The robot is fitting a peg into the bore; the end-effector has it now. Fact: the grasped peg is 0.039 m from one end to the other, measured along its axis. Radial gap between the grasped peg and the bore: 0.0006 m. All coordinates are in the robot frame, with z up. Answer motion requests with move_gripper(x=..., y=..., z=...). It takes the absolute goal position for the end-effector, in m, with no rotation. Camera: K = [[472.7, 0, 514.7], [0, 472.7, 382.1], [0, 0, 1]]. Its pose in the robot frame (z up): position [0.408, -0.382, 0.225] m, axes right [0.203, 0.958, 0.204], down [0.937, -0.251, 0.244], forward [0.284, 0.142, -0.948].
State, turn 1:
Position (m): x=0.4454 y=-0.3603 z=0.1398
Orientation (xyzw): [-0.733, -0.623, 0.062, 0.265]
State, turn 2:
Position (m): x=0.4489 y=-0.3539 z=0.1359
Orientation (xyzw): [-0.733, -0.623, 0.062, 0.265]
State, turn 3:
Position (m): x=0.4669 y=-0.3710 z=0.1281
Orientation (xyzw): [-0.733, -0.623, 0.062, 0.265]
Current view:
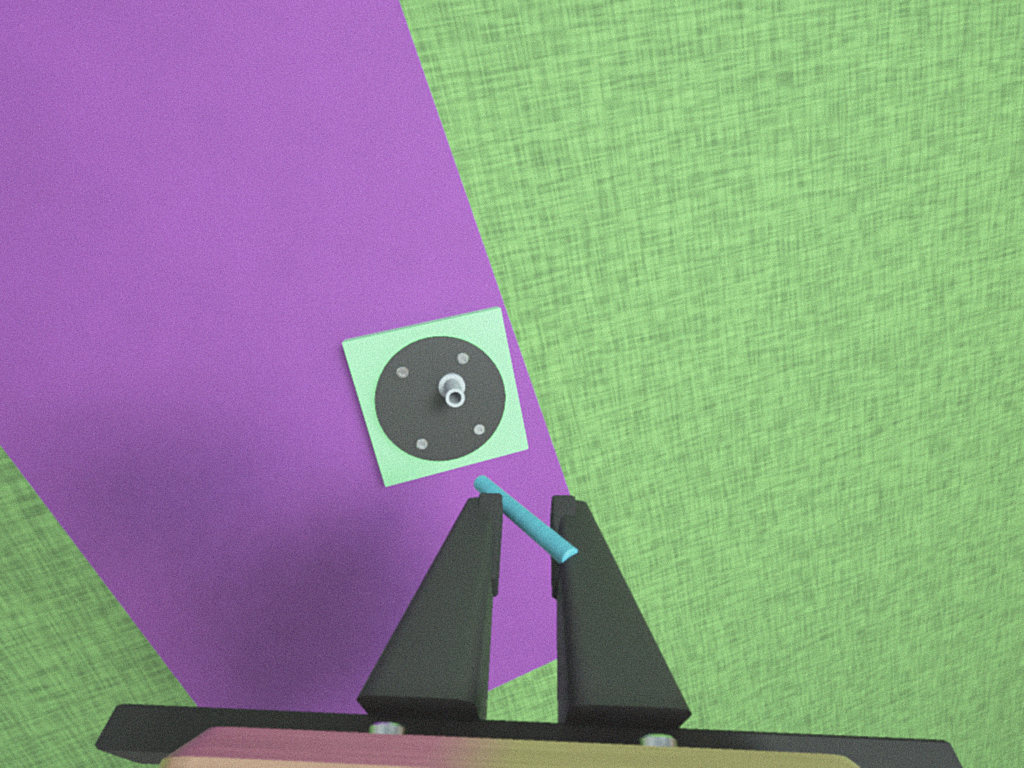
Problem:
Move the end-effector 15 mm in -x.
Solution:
move_gripper(x=0.4519, y=-0.3710, z=0.1281)
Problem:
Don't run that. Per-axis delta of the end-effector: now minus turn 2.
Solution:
x=0.0180 y=-0.0171 z=-0.0078
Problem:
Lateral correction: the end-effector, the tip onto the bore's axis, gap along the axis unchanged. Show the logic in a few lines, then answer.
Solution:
Now at x=0.4669 y=-0.3710 z=0.1281
Move by x=-0.0006 y=0.0002 z=0.0000
x: 0.4669 - 0.0006 = 0.4663
y: -0.3710 + 0.0002 = -0.3708
z: 0.1281 + 0.0000 = 0.1281
Answer: move_gripper(x=0.4663, y=-0.3708, z=0.1281)
